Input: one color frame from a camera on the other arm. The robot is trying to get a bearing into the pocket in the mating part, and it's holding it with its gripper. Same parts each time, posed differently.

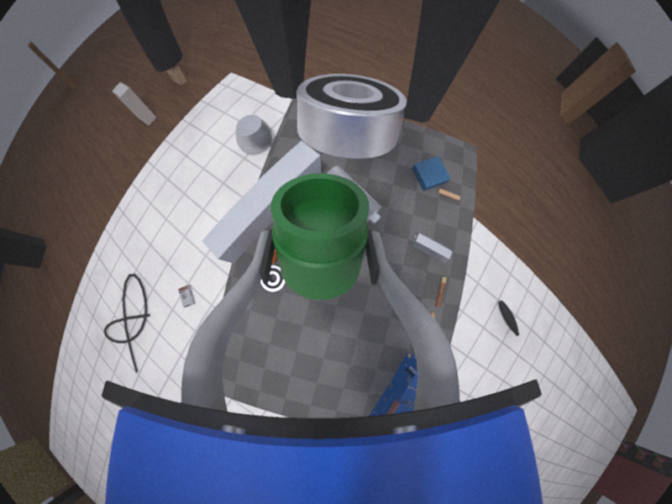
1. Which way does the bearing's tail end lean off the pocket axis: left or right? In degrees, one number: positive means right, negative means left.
2
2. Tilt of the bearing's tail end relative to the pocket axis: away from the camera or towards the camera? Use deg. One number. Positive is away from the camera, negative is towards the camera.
-5
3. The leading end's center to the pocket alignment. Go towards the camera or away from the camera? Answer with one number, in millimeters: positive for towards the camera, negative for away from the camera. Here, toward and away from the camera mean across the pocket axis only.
-3.2
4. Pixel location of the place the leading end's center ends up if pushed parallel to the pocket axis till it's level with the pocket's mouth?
(341,208)

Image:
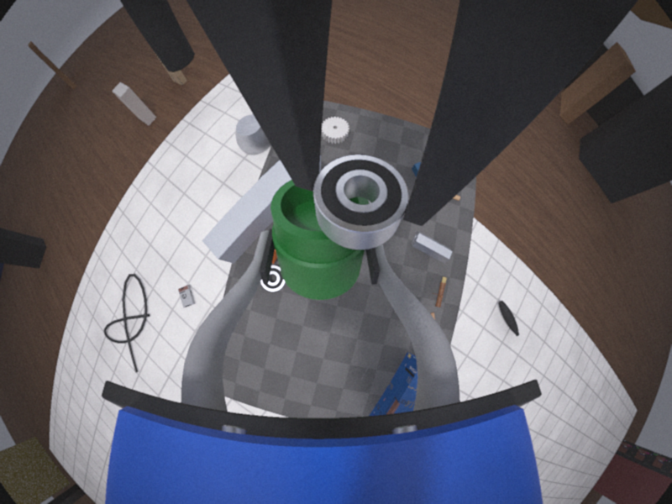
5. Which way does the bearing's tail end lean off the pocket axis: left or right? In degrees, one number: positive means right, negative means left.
-1
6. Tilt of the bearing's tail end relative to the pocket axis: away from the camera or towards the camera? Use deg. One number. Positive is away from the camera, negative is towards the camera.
-16
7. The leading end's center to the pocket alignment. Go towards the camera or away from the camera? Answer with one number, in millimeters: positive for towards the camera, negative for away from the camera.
-8.1
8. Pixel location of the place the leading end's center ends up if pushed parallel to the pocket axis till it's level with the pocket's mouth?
(357,220)

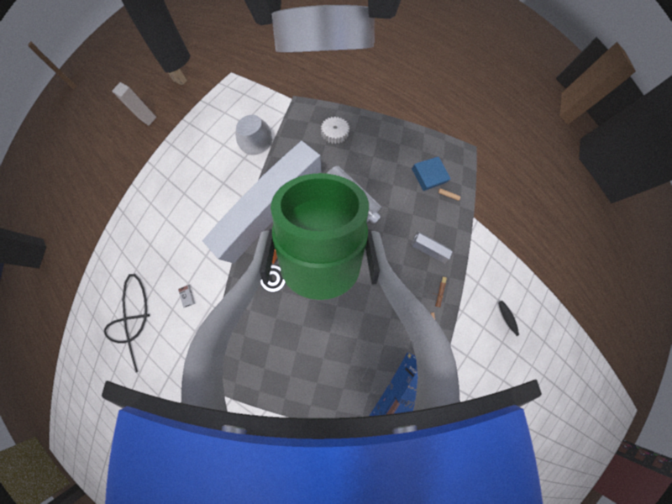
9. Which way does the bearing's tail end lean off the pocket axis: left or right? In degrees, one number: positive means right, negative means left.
-4
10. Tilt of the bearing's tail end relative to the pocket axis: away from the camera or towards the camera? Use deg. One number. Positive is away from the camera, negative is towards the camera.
2
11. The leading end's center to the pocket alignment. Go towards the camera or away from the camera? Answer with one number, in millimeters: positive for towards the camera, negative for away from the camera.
11.0
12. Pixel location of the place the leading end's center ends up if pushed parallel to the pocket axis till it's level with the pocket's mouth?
(322,183)

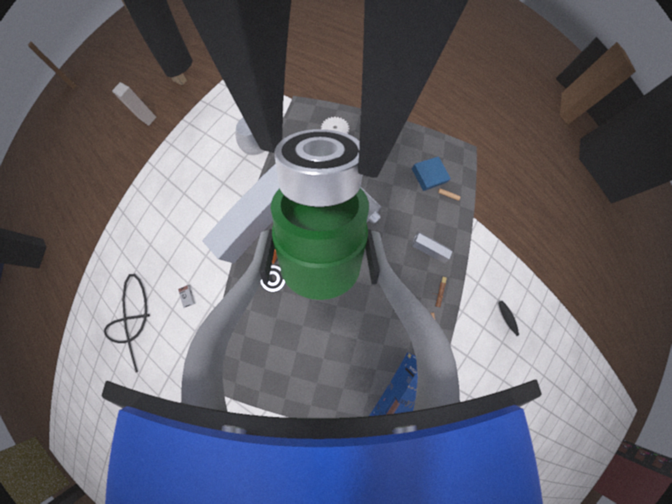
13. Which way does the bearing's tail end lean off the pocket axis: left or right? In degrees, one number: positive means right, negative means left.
0
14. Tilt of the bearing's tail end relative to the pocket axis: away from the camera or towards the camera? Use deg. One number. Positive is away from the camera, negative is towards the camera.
0
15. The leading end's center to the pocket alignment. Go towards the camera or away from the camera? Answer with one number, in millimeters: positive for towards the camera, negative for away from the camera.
0.0
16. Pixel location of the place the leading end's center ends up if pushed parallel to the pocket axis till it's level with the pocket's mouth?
(319,201)
